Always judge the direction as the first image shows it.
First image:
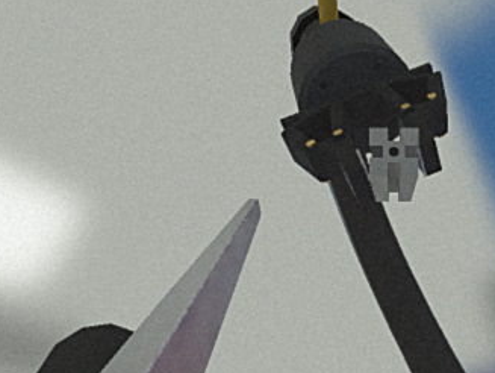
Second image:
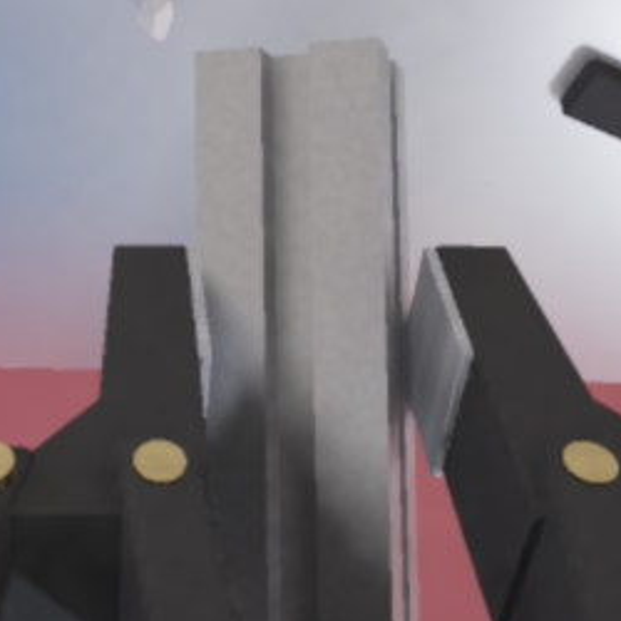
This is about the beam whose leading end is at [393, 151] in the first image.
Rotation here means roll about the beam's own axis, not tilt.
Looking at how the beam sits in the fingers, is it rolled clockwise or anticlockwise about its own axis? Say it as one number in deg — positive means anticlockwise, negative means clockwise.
-22

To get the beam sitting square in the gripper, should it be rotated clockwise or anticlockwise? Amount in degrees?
Anticlockwise, 22°
